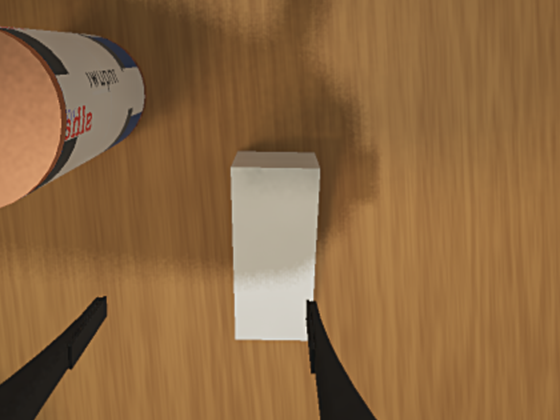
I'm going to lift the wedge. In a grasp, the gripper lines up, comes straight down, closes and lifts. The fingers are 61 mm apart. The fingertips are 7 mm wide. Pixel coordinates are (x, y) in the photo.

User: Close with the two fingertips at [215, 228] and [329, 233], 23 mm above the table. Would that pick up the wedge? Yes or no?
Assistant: Yes
